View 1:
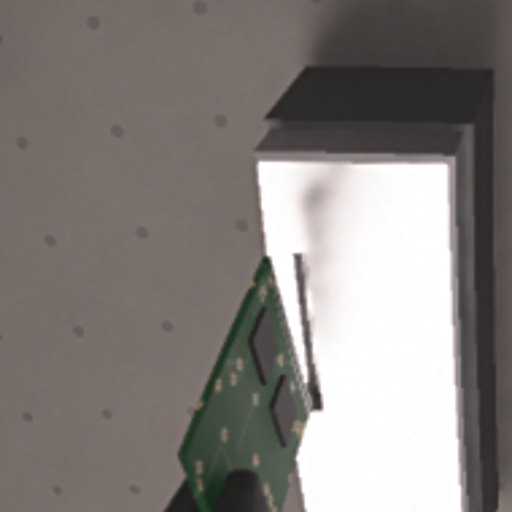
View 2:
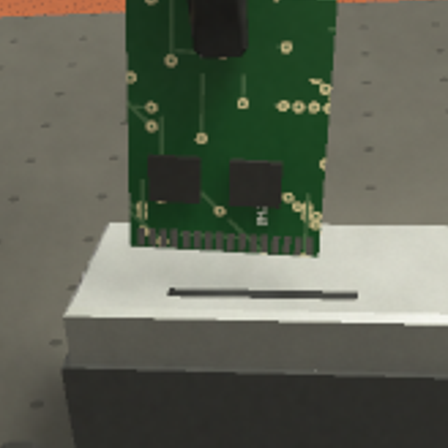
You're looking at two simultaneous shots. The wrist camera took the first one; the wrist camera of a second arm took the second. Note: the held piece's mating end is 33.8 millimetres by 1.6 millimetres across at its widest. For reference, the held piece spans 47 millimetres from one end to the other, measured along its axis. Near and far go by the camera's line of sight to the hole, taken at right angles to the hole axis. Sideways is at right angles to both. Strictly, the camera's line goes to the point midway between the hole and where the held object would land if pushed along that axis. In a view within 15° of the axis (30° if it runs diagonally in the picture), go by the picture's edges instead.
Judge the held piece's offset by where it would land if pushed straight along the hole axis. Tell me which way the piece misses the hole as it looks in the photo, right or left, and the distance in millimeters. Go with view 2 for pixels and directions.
Left, 6 millimeters
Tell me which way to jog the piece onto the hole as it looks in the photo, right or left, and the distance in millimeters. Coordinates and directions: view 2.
Right, 6 millimeters
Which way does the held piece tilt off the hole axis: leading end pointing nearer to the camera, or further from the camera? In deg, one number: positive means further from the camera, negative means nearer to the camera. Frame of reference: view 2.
0.6
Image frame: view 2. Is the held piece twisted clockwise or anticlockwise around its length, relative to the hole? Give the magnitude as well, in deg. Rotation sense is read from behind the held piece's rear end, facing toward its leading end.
4.9° anticlockwise
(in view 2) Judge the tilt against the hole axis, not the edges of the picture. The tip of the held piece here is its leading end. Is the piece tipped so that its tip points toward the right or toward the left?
Its tip points toward the left.
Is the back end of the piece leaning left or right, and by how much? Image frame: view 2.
Right, 5.7°
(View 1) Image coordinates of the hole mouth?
(308, 335)
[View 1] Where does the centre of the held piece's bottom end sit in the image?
(289, 334)
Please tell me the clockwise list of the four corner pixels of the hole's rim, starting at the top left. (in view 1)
(291, 251), (306, 251), (325, 412), (311, 411)
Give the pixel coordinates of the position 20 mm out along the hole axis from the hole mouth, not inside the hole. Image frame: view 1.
(280, 399)
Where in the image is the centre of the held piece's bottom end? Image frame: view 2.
(224, 250)
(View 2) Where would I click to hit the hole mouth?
(261, 294)
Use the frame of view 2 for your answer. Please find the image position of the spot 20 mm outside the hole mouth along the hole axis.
(255, 196)
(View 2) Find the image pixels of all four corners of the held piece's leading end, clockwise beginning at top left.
(131, 242), (318, 253), (318, 258), (130, 246)
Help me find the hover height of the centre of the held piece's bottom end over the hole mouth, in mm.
9
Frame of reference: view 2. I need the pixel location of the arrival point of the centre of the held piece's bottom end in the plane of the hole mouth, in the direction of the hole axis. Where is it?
(228, 294)
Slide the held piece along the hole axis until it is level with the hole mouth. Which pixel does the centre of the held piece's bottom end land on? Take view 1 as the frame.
(302, 306)
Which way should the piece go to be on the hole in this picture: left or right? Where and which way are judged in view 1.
right
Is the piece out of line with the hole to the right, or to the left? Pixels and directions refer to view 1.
left
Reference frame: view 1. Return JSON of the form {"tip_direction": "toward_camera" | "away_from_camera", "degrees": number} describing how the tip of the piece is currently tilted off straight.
{"tip_direction": "toward_camera", "degrees": 4.9}
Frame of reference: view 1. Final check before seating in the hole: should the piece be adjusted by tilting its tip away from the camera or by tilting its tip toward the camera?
It should be adjusted by tilting its tip 4.9° away from the camera.
